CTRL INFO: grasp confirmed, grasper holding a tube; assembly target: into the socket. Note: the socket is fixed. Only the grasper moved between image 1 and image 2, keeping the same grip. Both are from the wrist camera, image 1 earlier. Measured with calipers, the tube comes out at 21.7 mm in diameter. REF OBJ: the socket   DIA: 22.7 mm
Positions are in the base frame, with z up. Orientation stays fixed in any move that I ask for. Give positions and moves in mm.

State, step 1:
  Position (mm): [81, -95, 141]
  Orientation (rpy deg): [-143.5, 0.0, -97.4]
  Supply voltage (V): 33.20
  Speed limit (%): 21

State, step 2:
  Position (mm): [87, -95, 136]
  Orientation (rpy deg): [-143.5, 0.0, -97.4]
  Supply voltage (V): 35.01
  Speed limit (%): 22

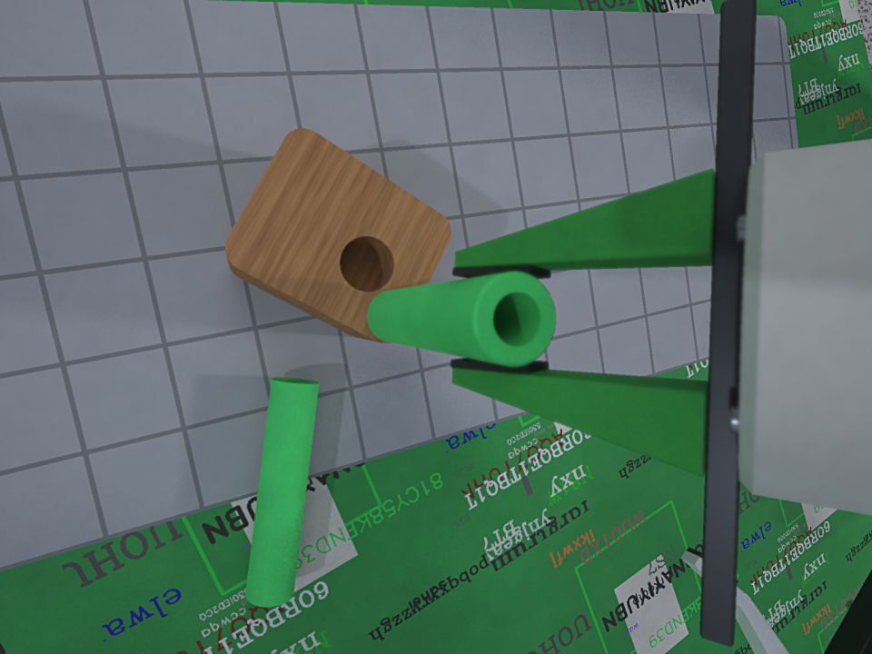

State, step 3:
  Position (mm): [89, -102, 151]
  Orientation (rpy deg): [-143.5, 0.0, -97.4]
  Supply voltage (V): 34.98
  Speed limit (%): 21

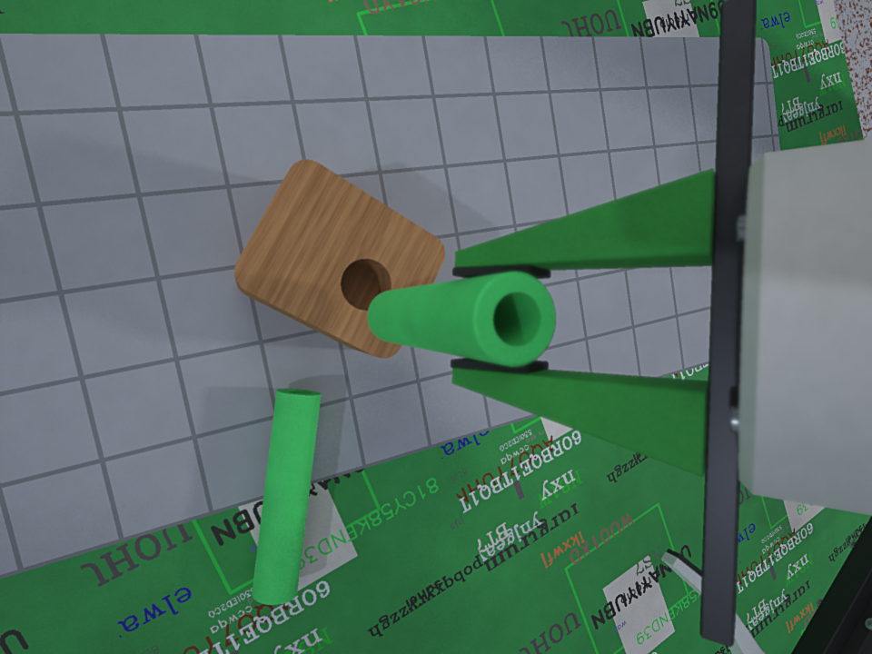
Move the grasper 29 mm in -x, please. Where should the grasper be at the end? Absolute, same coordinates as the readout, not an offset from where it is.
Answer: [60, -102, 151]

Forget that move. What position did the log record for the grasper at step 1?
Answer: [81, -95, 141]

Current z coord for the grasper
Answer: 151
